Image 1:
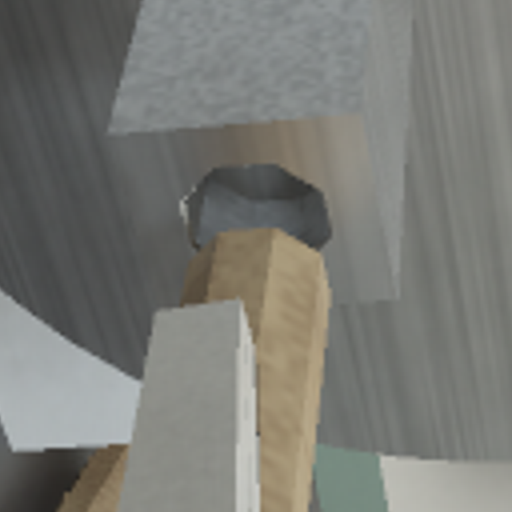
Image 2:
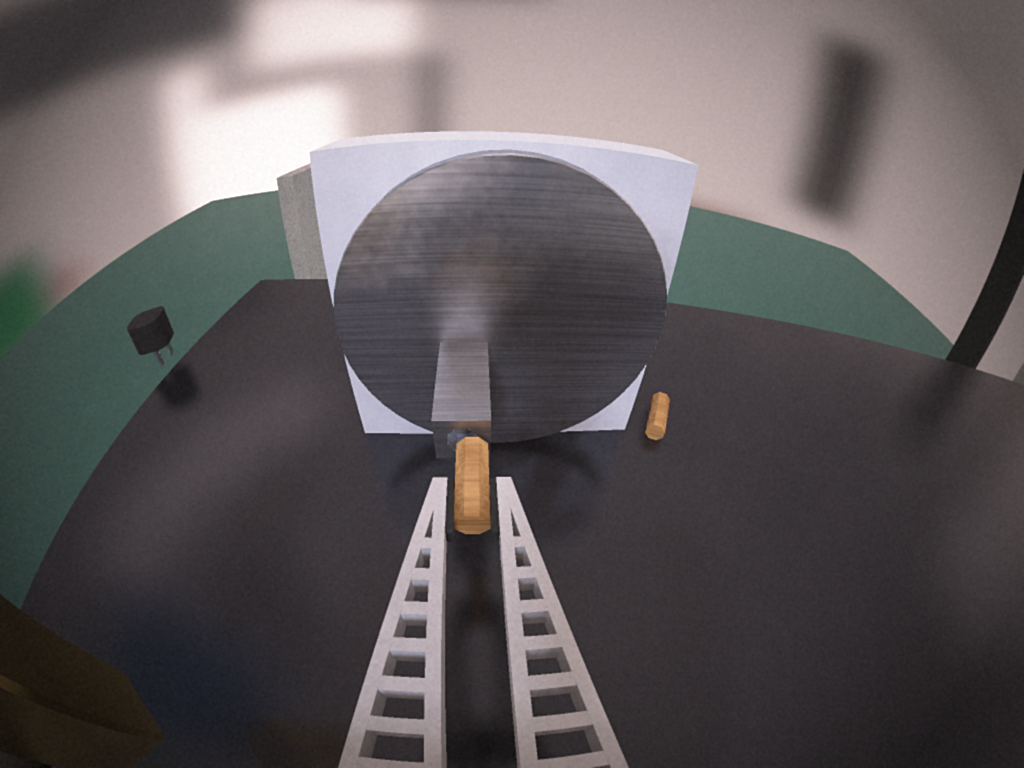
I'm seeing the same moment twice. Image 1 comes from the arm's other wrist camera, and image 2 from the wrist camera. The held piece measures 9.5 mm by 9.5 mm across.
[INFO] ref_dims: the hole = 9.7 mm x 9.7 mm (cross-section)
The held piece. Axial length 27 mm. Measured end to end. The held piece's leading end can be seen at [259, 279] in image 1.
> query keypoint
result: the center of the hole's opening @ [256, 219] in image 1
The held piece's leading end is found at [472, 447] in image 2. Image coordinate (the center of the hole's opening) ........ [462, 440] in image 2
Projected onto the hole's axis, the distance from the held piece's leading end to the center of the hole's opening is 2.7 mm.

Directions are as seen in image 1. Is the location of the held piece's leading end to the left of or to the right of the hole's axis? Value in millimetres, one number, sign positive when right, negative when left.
+0.8
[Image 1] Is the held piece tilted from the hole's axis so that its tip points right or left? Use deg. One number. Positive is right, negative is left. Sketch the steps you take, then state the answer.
Tip at [259, 279]
10 mm back along its center line: [242, 387]
If it were straight, that would be at [243, 388]
The difference has a component of 0.6 px left
At about 15.34 px/mm, that's 0.6 / 15.34 = 0.0 mm
Its rear end leans asin(0.0 / 10) = 0° that way
Final answer: 0
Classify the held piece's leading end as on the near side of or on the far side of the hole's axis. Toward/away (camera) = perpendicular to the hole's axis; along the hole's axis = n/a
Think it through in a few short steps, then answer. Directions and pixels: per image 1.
Image 1: tip at [259, 279], hole at [256, 219]
Image 2: tip at [472, 447], hole at [462, 440]
Let g be the gap along the axis, d the offset away from image 1's camera, and s the offset to the right in image 1
s ≈ 0.8 mm
In image 1 it looks 4.1 mm out along the axis: 0.69 g + 0.73 d = 4.1
In image 2 it looks 3.1 mm across the axis (right is positive): 0.97 d + 0.24 s = 3.1
Solving: g = 2.8 mm, d = 3.0 mm
Final answer: far side
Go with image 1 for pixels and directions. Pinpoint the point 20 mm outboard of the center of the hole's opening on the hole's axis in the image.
[221, 445]
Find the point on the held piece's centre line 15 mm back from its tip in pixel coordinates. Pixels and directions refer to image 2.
[472, 488]
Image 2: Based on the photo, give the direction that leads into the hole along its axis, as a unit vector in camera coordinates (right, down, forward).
[-0.07, -0.65, 0.75]
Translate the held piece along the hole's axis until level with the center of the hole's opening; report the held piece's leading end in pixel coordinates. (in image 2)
[472, 440]
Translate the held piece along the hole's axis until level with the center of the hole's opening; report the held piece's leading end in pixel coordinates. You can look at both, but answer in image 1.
[263, 252]
